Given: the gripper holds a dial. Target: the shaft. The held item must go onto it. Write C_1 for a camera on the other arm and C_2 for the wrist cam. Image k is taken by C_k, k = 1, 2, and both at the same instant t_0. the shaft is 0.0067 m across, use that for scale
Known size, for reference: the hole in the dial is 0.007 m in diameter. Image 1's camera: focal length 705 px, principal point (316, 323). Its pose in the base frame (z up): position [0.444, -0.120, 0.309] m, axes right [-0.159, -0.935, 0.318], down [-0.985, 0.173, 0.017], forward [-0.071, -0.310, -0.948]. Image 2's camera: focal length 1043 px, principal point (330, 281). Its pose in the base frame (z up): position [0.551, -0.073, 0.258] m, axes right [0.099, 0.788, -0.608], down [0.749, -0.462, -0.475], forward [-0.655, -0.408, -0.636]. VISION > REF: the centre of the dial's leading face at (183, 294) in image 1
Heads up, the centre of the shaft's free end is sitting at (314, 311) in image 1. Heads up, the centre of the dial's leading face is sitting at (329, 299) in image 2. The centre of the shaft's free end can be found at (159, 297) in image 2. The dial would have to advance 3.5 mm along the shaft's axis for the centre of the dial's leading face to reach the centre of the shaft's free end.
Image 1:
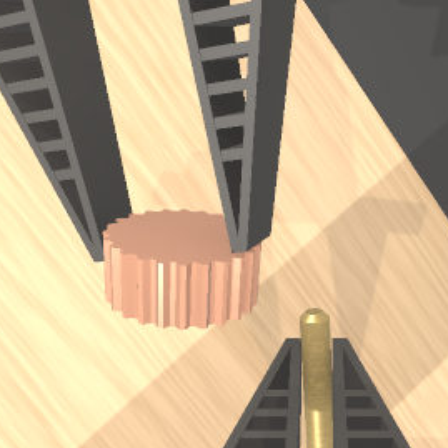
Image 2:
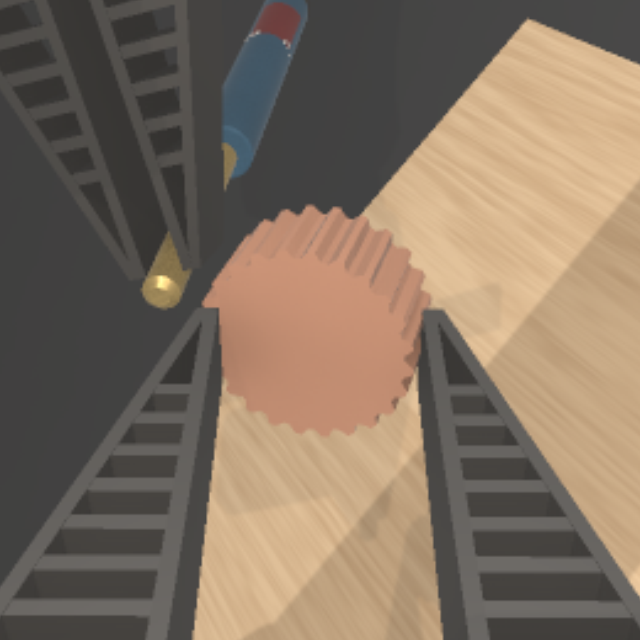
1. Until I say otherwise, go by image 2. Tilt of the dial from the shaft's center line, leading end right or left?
right
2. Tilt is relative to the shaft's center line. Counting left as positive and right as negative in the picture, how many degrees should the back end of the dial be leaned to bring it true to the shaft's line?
-9°
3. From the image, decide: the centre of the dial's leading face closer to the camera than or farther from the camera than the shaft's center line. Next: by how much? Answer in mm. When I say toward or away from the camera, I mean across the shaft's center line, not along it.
closer, 12.6 mm
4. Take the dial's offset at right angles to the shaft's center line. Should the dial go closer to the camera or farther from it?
Farther
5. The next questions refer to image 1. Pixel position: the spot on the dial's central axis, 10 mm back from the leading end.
(183, 252)
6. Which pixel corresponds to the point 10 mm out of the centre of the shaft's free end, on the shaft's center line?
(312, 267)
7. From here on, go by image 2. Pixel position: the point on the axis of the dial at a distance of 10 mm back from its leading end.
(312, 333)
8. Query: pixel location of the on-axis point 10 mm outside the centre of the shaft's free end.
(143, 332)
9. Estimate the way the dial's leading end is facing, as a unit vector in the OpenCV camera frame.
[0.27, -0.50, 0.82]
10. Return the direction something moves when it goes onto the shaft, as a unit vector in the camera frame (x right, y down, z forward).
[0.11, -0.55, 0.83]
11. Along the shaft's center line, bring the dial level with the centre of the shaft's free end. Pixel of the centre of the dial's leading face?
(332, 287)
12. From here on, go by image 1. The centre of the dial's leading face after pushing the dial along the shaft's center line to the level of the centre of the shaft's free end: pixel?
(184, 309)
